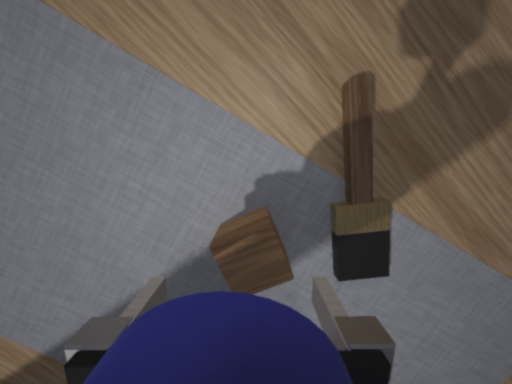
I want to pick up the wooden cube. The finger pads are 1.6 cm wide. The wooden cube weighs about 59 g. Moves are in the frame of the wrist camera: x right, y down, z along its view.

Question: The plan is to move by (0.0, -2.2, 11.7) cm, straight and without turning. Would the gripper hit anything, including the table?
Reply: Yes.
